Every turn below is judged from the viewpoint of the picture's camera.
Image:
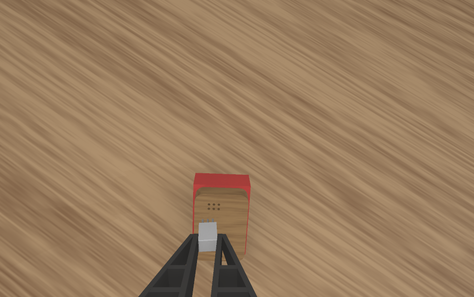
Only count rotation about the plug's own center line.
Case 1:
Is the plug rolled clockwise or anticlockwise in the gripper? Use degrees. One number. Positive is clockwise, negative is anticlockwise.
0
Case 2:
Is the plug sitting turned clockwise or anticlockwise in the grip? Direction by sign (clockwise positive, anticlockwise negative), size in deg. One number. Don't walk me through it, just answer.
0
